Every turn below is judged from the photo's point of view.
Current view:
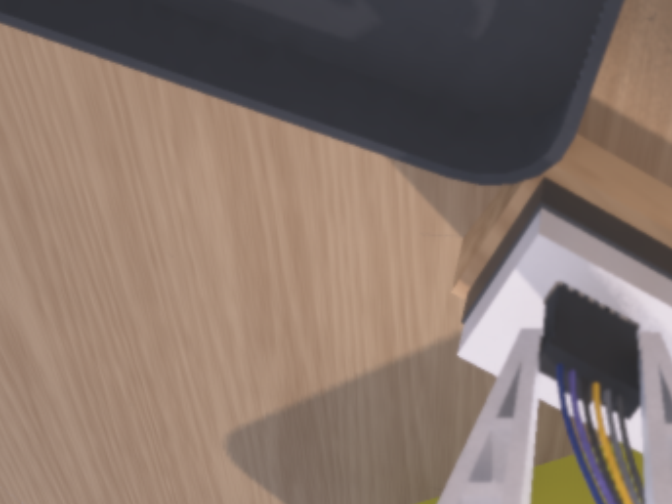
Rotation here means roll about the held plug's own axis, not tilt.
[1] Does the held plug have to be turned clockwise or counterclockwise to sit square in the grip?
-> Counterclockwise
